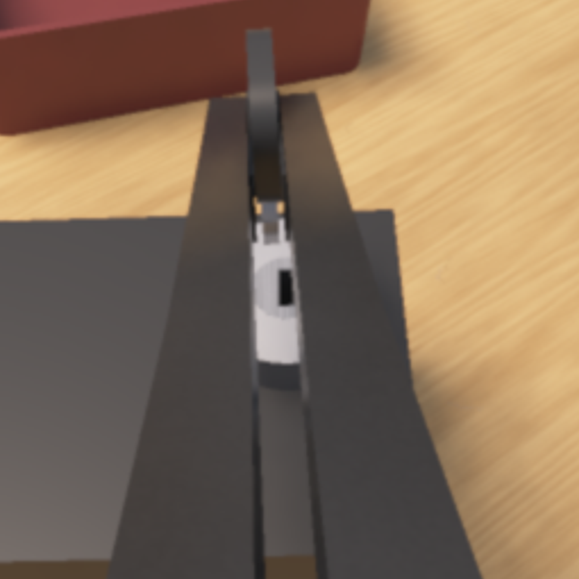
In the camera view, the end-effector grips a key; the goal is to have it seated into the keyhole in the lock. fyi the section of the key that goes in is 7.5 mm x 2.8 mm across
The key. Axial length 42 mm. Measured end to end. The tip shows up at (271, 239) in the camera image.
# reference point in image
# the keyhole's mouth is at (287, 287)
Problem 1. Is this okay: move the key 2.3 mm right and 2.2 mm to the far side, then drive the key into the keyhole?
No. Twist the key 2° clockwise, as seen from its tail end. Then make that move, and slide it straight in.
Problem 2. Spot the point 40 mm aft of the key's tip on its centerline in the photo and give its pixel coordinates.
(261, 72)
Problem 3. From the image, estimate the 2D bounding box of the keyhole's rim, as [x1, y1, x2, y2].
[277, 268, 297, 306]
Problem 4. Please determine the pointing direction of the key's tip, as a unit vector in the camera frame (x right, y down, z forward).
[0.05, 0.70, 0.71]
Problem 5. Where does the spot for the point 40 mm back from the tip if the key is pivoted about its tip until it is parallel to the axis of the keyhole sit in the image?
(261, 74)
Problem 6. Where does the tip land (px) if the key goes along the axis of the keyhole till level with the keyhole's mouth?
(275, 297)
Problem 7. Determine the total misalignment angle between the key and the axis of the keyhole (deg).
1°
